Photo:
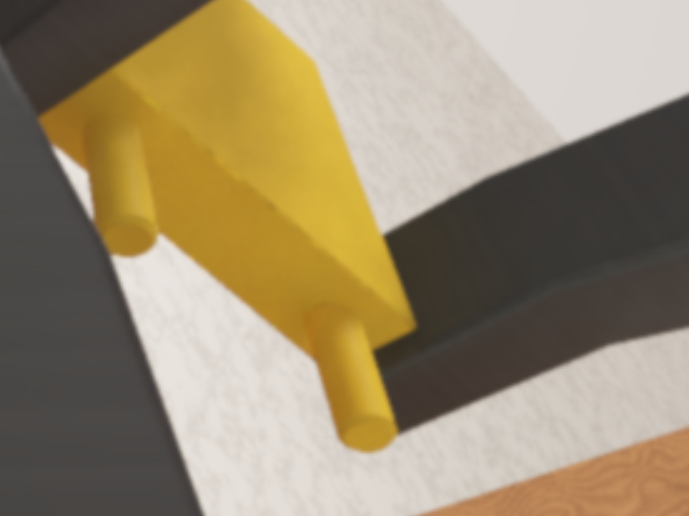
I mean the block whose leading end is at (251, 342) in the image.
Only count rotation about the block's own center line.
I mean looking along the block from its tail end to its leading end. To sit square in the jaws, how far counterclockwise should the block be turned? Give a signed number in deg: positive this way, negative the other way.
2.5
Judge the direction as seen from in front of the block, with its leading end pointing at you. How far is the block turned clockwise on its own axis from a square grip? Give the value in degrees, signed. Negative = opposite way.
-2.5
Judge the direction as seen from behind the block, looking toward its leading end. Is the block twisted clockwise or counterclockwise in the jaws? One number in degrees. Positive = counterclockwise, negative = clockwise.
-2.5
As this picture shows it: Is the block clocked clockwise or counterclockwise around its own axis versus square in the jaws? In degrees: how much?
Counterclockwise, 2.5 degrees
